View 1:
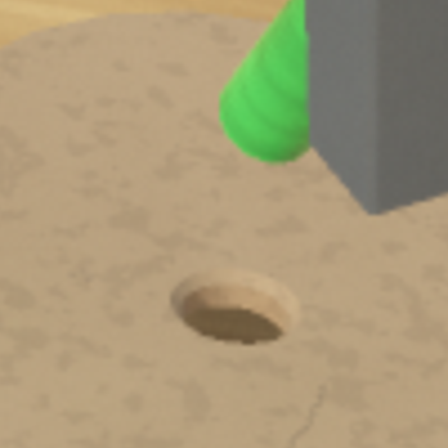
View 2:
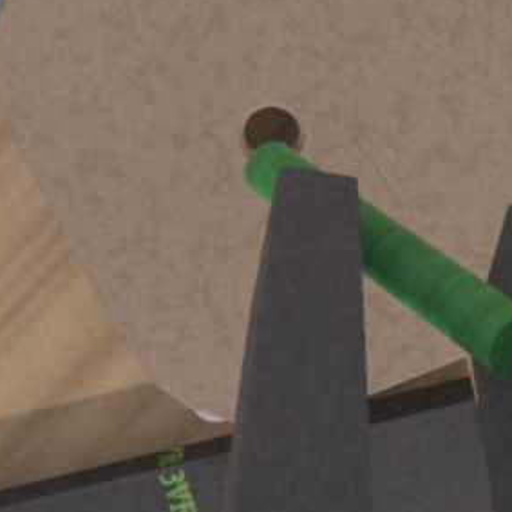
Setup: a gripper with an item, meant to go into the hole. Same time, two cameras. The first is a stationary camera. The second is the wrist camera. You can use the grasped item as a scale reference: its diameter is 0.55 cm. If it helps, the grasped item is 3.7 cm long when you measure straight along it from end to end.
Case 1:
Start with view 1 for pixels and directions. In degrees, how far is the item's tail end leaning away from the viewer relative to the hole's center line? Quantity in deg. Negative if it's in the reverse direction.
-28
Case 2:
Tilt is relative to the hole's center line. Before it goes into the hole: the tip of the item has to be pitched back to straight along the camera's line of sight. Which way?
Toward the lens
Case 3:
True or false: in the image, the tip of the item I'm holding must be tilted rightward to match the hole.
True
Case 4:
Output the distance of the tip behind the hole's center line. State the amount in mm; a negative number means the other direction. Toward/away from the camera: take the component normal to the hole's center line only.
+0.6
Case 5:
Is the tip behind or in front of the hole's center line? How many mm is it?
0.6 mm behind
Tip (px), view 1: (268, 115)
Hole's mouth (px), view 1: (236, 306)
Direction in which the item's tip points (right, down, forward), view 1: [-0.21, 0.46, 0.86]
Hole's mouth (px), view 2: (271, 135)
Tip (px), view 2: (269, 168)
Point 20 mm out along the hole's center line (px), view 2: (272, 205)
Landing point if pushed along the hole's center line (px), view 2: (268, 130)
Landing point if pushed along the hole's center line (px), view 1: (242, 300)
